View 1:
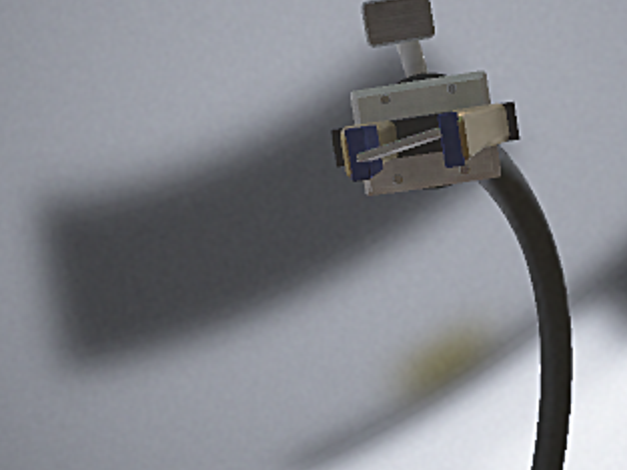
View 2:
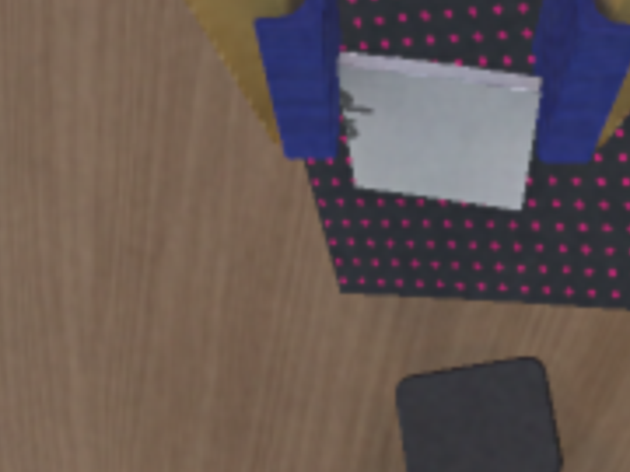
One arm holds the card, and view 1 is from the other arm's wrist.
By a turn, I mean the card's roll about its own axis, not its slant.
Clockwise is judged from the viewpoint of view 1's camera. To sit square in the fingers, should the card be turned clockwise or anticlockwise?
Clockwise
